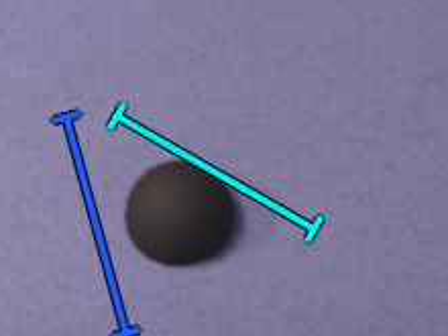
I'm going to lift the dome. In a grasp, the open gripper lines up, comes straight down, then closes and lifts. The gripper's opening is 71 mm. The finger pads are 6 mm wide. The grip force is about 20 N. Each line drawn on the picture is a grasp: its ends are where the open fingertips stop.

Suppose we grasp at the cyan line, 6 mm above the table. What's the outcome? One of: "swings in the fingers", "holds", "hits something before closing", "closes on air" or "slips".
slips
